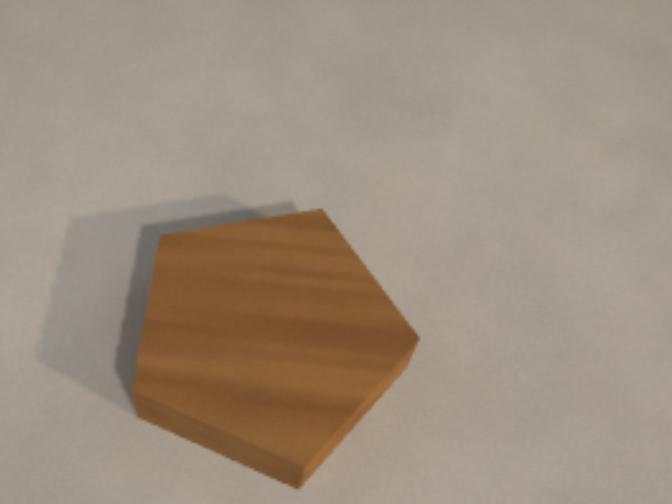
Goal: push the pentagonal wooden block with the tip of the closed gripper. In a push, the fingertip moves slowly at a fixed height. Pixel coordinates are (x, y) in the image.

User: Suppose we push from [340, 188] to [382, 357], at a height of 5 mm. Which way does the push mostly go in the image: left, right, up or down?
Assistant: down

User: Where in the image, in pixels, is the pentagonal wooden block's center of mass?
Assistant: [265, 337]

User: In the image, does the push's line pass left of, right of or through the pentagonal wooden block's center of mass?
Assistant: Right of it

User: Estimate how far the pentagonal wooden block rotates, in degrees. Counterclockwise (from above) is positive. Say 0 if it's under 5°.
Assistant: -17
